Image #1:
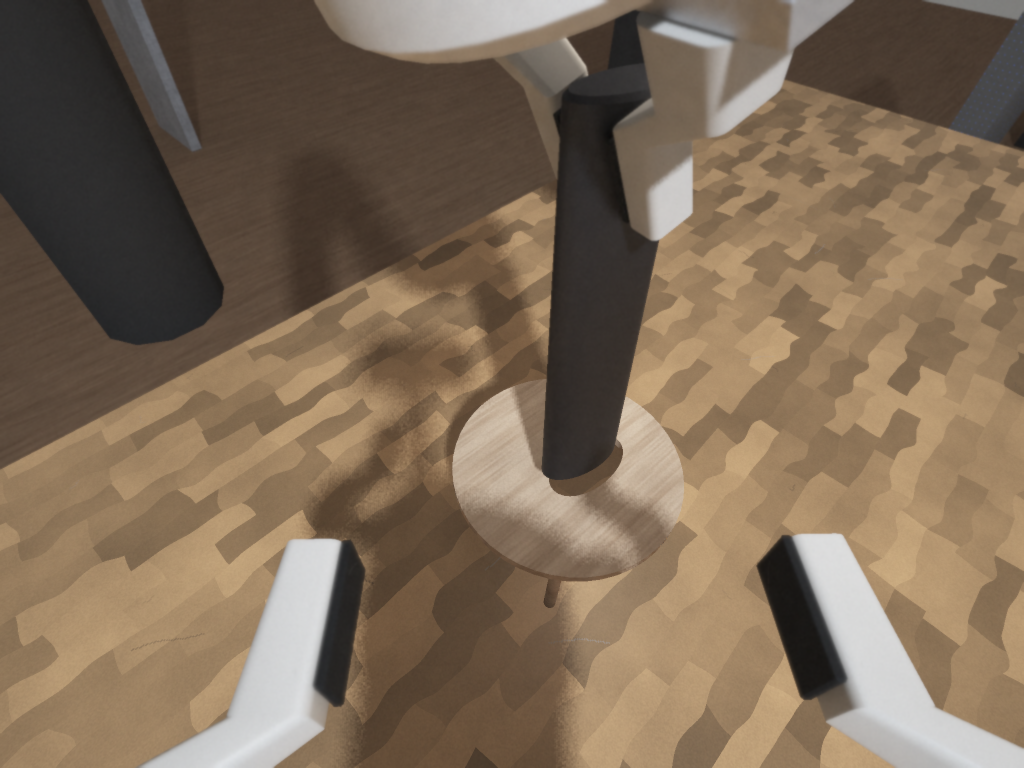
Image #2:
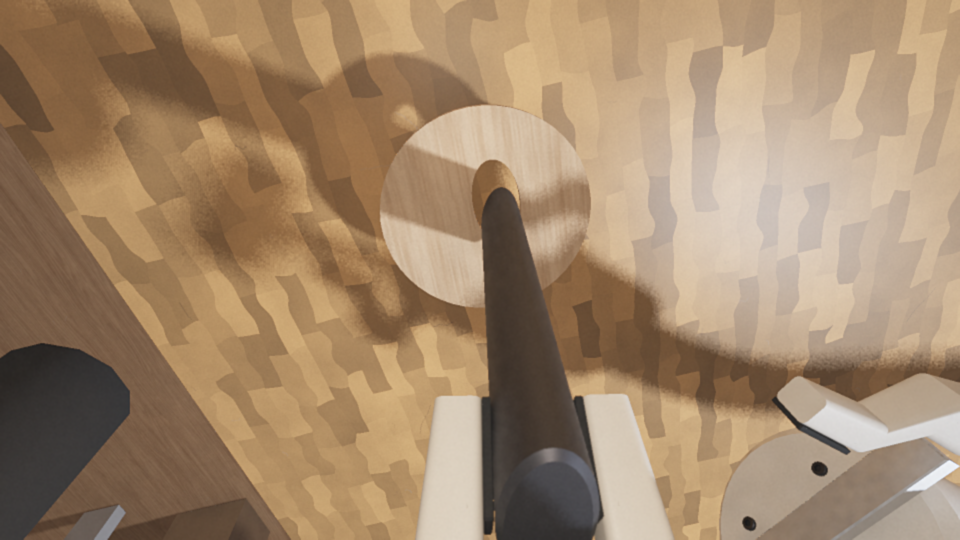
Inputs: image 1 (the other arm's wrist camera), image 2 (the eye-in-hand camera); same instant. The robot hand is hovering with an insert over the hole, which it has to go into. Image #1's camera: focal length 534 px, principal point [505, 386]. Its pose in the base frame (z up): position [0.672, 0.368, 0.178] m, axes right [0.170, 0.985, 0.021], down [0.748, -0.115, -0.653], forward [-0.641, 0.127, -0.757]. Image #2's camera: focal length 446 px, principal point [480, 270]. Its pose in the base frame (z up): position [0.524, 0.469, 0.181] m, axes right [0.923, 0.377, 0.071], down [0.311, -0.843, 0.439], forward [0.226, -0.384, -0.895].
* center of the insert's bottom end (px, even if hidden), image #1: [578, 457]
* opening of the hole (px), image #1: [586, 464]
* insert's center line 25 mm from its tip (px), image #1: [584, 414]
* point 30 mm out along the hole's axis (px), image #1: [598, 418]
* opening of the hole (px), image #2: [496, 202]
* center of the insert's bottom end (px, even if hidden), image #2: [500, 224]
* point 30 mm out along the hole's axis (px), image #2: [505, 226]
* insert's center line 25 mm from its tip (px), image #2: [504, 249]
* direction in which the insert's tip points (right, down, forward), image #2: [-0.01, -0.45, 0.89]
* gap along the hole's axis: 10.7 mm
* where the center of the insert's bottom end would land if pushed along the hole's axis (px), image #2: [497, 215]
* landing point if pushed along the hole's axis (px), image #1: [575, 472]
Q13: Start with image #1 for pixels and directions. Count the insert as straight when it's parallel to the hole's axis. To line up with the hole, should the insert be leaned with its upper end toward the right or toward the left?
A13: Its upper end should be leaned toward the right.
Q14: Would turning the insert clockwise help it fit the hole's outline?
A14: No.
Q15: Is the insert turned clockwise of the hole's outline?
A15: Yes.
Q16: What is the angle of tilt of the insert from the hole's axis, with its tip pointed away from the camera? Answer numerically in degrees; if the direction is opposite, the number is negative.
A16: -2
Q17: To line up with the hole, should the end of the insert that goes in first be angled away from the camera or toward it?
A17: away
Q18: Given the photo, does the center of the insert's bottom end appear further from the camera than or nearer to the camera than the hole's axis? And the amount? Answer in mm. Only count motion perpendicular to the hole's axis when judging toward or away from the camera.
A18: 5.1 mm nearer
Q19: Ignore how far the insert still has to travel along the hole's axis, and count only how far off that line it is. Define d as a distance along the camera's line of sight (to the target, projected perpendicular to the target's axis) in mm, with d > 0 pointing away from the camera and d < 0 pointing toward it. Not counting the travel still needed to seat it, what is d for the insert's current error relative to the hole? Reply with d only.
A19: -5.1
